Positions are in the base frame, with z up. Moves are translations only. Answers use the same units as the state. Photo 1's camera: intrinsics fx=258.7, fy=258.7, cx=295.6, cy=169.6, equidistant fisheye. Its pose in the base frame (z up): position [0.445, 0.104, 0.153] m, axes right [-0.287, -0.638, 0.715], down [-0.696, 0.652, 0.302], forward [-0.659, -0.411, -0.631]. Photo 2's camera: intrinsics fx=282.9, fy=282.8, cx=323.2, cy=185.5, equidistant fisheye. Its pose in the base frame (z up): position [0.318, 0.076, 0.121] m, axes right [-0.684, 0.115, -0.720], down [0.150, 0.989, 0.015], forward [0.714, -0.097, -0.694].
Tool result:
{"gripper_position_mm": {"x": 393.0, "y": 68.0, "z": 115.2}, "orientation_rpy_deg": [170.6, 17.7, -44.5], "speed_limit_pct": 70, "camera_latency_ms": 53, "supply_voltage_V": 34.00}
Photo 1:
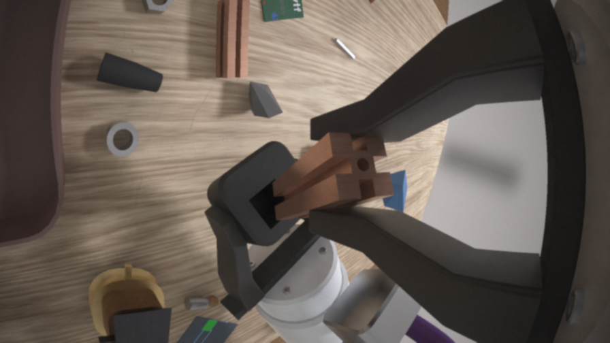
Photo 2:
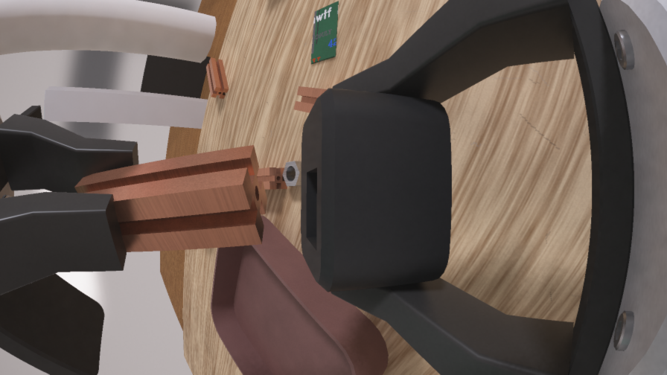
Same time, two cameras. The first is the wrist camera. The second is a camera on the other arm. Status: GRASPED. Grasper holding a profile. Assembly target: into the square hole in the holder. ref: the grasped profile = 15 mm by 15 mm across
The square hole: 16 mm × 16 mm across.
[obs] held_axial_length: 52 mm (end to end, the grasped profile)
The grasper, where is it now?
{"x": 393.0, "y": 68.0, "z": 115.2}
